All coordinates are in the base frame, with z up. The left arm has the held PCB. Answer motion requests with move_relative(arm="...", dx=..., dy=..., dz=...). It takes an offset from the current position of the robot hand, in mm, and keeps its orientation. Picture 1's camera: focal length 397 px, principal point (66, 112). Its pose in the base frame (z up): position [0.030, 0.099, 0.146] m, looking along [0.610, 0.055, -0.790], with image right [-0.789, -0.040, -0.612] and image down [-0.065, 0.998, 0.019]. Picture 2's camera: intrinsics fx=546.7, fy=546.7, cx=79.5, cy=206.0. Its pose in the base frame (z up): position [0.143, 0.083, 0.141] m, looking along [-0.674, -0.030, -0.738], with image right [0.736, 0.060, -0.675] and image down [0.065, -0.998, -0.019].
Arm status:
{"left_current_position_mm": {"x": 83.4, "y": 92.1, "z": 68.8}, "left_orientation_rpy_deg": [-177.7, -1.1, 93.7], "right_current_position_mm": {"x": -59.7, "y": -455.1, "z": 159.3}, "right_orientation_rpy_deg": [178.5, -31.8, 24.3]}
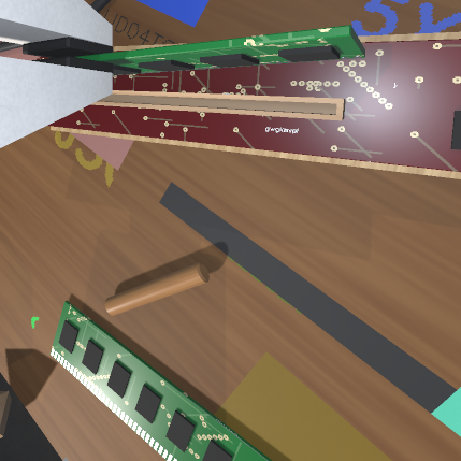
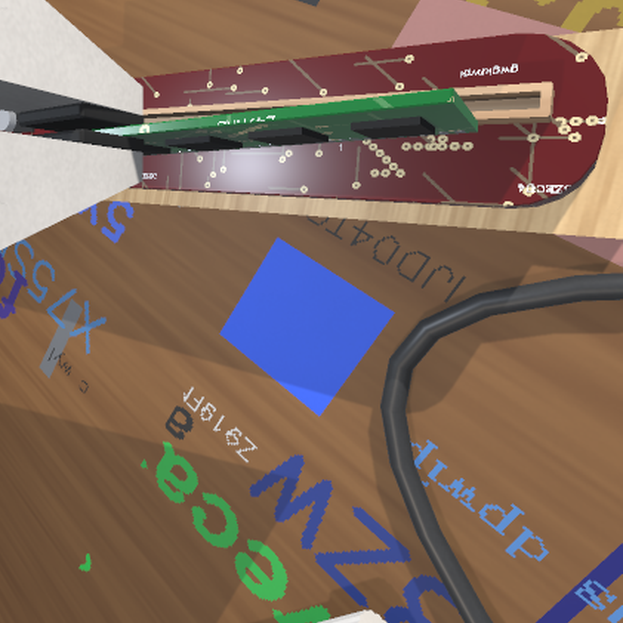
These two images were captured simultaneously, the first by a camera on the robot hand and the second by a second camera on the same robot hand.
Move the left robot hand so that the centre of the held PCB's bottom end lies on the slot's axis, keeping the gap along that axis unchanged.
move_relative(arm="left", dx=5.6, dy=8.4, dz=0.0)

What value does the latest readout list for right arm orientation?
[178.5, -31.8, 24.3]
